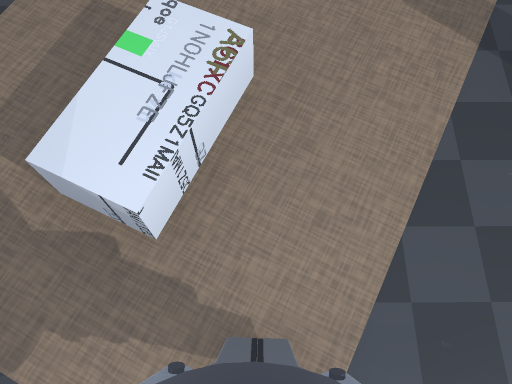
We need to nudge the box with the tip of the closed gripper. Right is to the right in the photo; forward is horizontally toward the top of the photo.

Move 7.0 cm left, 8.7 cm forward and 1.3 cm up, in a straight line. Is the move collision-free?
No.

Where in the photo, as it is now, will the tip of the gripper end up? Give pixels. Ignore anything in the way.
(81, 122)
